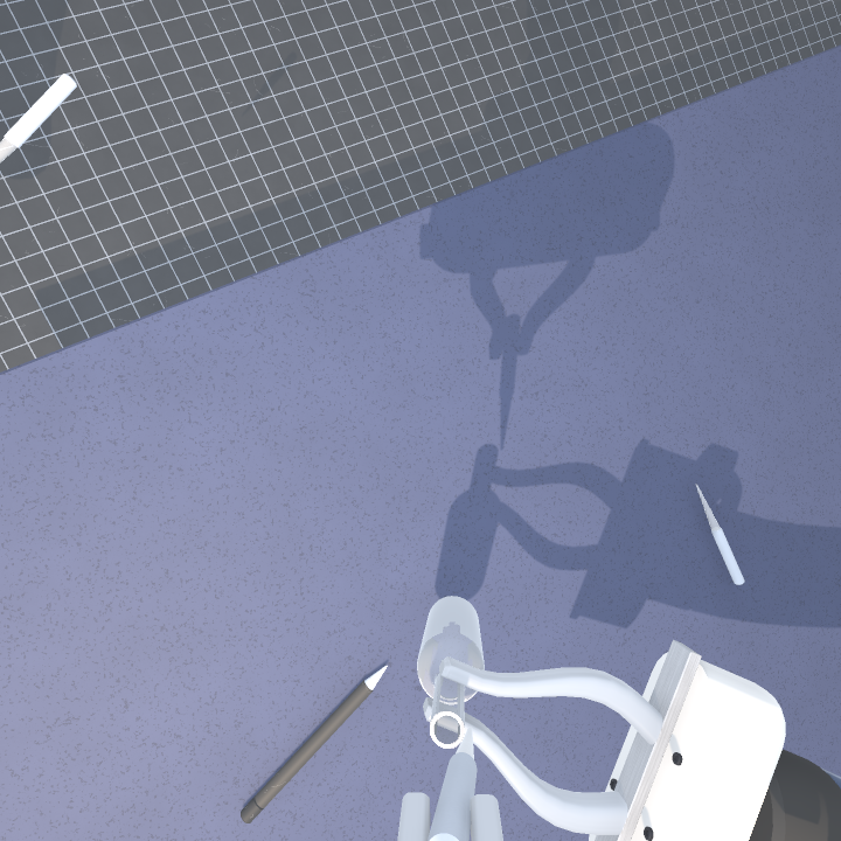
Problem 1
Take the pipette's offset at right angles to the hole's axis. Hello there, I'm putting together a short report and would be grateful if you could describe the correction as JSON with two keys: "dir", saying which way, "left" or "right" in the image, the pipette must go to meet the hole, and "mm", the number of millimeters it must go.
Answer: {"dir": "left", "mm": 8.9}
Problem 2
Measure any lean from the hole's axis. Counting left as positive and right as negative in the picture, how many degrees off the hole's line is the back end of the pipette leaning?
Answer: 4°
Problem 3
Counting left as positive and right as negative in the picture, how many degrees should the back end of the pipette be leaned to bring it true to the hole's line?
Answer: -4°
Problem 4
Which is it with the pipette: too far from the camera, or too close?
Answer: Too close to the camera, 1.2 mm.
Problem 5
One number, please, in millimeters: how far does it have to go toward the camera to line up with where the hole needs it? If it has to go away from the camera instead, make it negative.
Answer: -1.2 mm
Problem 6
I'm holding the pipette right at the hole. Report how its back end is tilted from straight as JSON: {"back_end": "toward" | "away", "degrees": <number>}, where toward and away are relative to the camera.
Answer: {"back_end": "toward", "degrees": 10}
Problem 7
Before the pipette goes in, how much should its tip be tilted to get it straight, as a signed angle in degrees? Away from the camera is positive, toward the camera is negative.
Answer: -10°
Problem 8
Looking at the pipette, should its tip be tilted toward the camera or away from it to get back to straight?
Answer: toward
